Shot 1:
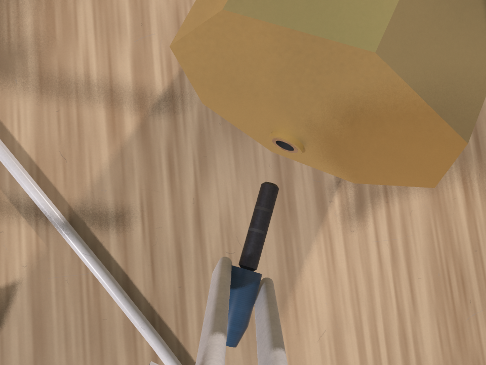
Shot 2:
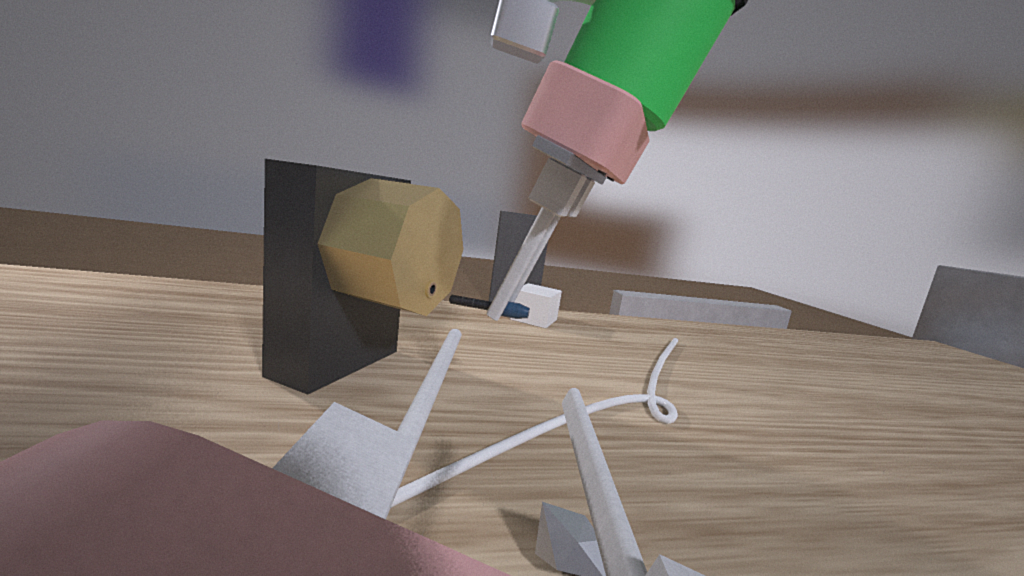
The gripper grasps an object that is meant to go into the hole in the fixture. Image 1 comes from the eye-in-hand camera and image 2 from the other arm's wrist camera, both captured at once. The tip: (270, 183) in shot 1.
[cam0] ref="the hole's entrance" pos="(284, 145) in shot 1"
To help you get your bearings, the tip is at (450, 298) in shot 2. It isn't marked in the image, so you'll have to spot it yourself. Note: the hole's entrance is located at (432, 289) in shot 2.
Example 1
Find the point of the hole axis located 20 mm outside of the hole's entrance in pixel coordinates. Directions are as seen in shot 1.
(259, 198)
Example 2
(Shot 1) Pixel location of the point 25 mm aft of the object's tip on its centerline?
(251, 254)
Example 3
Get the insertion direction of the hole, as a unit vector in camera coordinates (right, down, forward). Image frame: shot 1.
[0.43, -0.88, 0.20]
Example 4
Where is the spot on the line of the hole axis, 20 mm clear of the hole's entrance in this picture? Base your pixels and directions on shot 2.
(458, 295)
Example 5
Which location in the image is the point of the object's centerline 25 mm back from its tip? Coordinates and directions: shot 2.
(485, 305)
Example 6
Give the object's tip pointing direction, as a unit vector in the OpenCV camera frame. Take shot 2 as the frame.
[-0.97, -0.16, 0.17]
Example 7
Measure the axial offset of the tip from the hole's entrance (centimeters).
1.30
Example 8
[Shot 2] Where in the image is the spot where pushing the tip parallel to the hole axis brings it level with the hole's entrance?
(433, 294)
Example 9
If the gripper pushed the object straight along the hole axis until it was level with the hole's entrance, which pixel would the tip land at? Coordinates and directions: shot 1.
(286, 151)
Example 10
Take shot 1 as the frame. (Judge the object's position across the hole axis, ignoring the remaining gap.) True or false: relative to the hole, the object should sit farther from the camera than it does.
False
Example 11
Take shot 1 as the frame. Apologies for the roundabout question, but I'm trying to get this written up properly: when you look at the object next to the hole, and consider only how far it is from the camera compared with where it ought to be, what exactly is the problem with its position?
It's too far from the camera
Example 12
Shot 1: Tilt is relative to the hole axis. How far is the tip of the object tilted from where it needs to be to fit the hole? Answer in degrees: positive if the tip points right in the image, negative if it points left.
-10°
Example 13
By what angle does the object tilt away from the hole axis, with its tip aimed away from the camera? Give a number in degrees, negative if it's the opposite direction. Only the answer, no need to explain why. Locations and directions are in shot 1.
-1
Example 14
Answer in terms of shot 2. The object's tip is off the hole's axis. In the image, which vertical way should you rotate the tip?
Up
